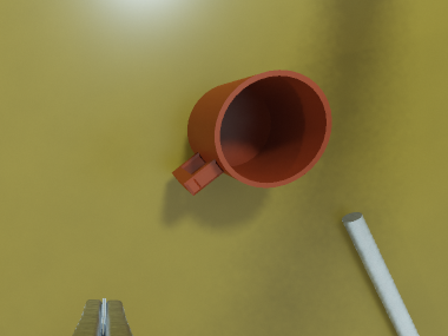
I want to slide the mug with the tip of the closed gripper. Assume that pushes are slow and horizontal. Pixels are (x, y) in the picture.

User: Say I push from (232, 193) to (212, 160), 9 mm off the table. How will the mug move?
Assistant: It slides, and turns clockwise by about 20° (seen from above).
